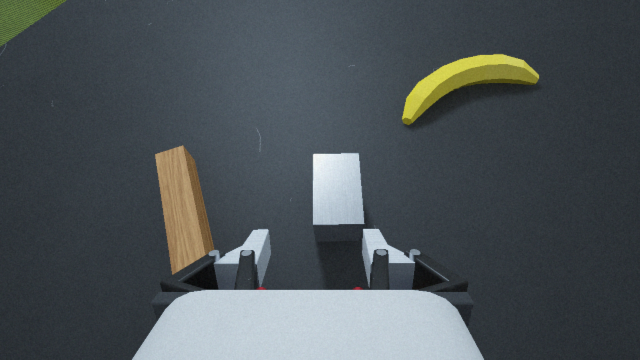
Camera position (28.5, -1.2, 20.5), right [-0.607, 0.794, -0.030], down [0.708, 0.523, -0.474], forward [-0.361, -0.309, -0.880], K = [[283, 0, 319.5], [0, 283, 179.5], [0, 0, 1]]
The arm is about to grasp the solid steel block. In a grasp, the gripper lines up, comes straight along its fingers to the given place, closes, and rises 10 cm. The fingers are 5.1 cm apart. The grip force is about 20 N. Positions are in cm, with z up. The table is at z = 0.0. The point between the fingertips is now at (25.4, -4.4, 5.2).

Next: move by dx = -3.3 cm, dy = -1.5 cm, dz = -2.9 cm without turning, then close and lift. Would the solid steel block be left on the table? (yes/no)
no

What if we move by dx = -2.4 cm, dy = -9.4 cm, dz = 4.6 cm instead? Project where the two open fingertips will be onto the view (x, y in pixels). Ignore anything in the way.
(155, 80) and (249, 78)

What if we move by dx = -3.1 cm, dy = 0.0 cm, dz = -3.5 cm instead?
(308, 221) and (381, 221)

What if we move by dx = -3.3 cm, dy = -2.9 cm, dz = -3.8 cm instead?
(280, 198) and (348, 198)
